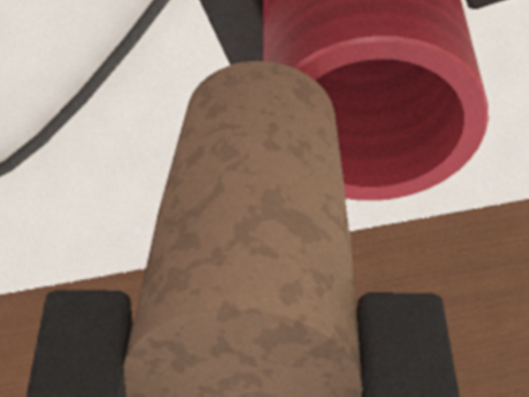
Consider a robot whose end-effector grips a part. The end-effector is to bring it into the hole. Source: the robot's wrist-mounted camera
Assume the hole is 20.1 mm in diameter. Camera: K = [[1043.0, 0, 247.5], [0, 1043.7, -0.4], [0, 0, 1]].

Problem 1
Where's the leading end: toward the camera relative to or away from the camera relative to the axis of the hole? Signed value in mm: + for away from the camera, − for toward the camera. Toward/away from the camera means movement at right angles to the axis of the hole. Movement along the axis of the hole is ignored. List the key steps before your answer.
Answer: Leading end at (260, 119), hole at (376, 126)
Gap along the axis ≈ 0.6 mm
Pushed straight in, it lands at (260, 116)
Its miss has a component of 16.7 px toward the camera
Scale that way ≈ 6.41 px/mm
Offset = 16.7 / 6.41 = 2.6 mm
So: -2.6

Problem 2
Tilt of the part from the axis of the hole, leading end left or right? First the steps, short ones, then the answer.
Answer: Leading end at (260, 119)
30 mm back along its center line: (244, 341)
If it were straight, that would be at (259, 347)
The difference has a component of 14.3 px left
At about 11.05 px/mm, that's 14.3 / 11.05 = 1.3 mm
Its rear end leans asin(1.3 / 30) = 2° that way, so its leading end points right
So: Right

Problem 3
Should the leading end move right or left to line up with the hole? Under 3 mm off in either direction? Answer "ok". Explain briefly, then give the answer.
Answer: Leading end at (260, 119), hole at (376, 126)
Gap along the axis ≈ 0.6 mm
Pushed straight in, it lands at (260, 116)
Its miss has a component of 115.1 px left
Scale that way ≈ 8.76 px/mm
Offset = 115.1 / 8.76 = 13.1 mm
So: Right

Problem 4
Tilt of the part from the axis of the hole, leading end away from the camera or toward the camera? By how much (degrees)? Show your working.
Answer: If it were straight, the part would be seen about 43° from end-on
It's seen about 41° from end-on
Its rear end leans 43 - 41 = 2° toward the camera, so its leading end points away from the camera
So: 2° away
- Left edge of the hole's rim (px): (288, 131)
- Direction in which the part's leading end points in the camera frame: [0.06, -0.57, 0.82]
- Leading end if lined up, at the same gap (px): (376, 129)
